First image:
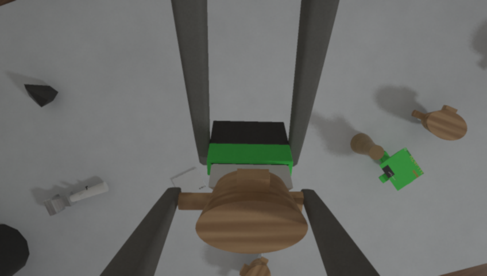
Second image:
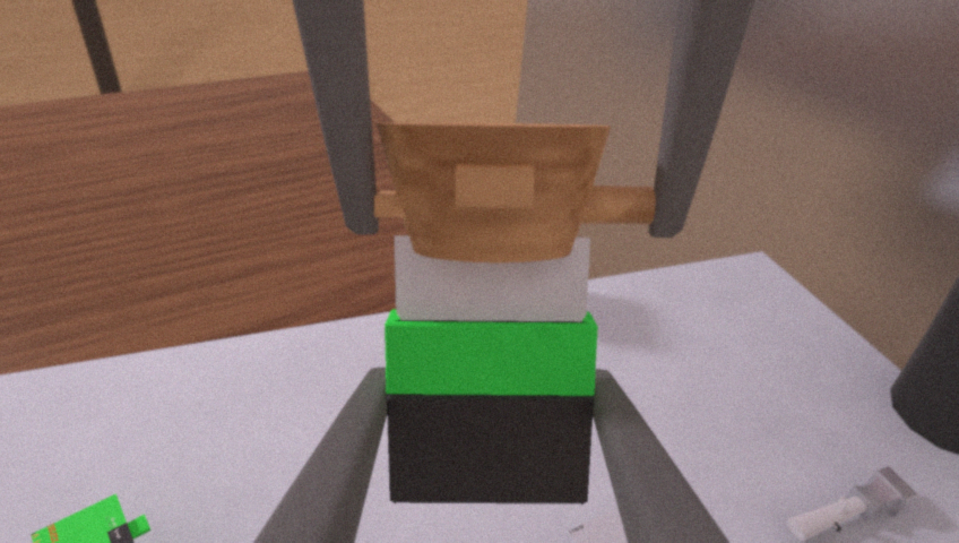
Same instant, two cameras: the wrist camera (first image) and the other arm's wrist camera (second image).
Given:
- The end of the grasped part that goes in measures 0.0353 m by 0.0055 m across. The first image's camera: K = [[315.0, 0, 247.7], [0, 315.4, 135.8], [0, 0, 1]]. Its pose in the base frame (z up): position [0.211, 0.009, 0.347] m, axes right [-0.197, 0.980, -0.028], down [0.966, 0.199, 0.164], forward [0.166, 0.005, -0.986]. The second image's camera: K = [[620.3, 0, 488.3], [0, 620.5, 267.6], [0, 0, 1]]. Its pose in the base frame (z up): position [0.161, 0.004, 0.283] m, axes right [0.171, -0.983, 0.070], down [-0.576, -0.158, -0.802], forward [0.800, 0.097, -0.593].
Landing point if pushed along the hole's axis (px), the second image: (491, 317)
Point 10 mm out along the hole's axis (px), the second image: (491, 266)
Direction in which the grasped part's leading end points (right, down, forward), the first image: [-0.02, -0.53, 0.85]
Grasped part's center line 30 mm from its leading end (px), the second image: (493, 156)
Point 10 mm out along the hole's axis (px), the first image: (250, 183)
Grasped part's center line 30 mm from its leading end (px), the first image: (251, 217)
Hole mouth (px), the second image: (491, 317)
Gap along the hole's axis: 0.2 mm
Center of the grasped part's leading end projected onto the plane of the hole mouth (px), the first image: (249, 168)
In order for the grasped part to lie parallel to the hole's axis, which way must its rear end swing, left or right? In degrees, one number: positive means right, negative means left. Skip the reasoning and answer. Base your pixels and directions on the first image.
0
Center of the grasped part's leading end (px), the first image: (249, 169)
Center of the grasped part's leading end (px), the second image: (491, 316)
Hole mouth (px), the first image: (249, 168)
